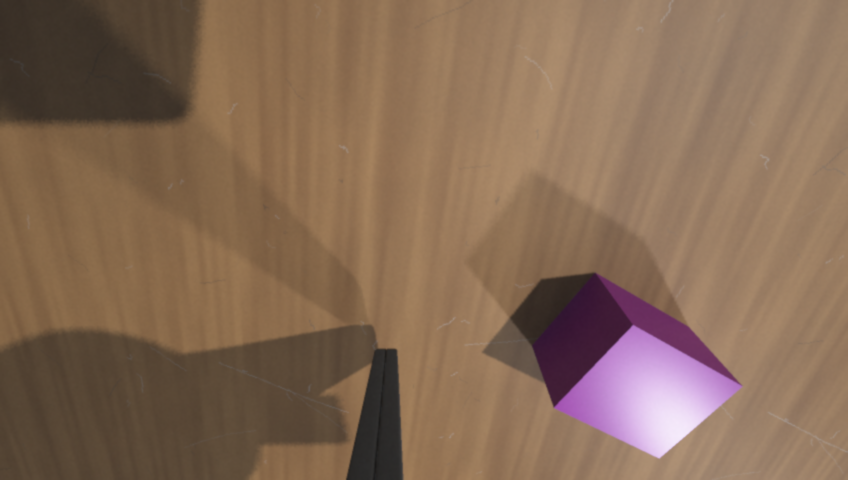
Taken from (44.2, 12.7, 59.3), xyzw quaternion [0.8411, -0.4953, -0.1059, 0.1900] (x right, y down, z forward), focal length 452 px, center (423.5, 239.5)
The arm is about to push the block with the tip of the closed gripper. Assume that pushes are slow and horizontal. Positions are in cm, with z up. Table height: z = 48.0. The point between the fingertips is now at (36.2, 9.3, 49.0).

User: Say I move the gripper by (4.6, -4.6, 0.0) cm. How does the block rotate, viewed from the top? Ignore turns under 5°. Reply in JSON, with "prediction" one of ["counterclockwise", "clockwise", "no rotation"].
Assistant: {"prediction": "clockwise"}

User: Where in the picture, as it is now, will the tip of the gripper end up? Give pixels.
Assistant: (615, 307)

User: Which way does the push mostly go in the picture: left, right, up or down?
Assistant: right

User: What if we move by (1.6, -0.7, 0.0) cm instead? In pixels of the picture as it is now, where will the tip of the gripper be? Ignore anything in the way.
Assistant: (436, 330)
